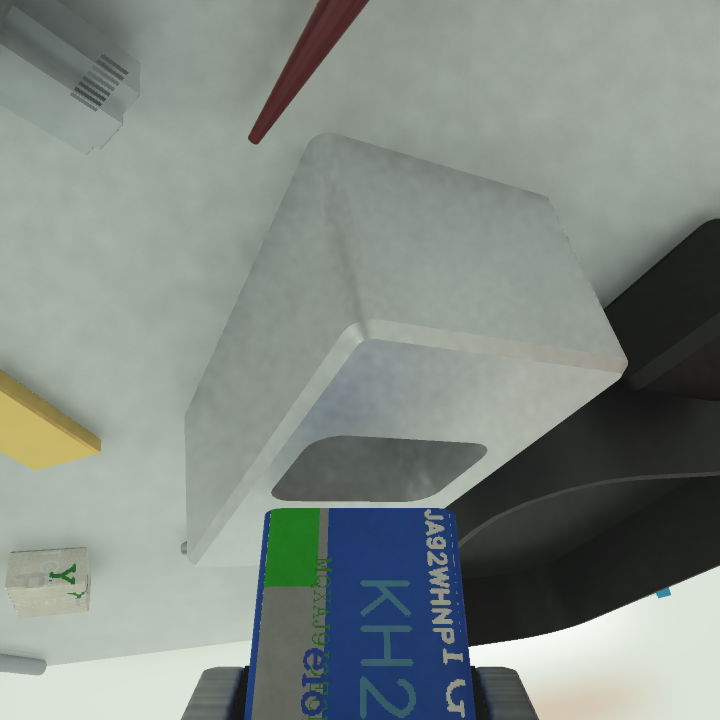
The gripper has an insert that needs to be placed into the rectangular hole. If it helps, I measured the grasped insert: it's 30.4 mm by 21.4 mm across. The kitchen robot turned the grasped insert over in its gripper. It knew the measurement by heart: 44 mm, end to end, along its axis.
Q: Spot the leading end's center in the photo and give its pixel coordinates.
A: (360, 535)
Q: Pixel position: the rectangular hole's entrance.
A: (379, 473)
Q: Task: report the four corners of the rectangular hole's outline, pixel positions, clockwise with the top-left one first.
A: (316, 433), (499, 444), (426, 502), (263, 500)
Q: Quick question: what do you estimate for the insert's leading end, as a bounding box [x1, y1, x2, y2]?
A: [262, 508, 457, 558]
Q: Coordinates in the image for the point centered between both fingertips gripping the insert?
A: (359, 680)
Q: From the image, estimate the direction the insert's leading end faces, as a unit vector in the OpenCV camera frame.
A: [0.00, -0.78, 0.62]
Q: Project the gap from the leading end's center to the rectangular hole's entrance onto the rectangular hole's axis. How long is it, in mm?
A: 10.0 mm
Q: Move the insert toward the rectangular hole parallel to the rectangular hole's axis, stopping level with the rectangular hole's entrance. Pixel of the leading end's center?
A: (350, 480)
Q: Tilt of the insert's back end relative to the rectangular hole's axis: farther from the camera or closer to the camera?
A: closer
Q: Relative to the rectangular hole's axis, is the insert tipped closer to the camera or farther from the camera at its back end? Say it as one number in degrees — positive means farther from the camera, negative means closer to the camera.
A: -6.0
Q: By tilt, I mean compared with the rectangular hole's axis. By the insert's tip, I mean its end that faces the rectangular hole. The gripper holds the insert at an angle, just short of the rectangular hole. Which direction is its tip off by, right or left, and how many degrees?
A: Right, 9.3 degrees
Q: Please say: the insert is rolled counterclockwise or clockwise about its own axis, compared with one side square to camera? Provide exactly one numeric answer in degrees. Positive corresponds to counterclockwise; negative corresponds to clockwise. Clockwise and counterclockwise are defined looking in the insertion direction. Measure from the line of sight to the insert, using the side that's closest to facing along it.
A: 0.0
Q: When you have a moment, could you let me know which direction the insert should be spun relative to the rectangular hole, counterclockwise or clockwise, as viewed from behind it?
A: Clockwise
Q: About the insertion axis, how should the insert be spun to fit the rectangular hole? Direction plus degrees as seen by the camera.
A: CW 25.0°
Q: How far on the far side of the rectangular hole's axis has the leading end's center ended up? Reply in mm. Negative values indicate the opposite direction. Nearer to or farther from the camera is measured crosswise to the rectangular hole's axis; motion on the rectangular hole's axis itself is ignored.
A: 0.7
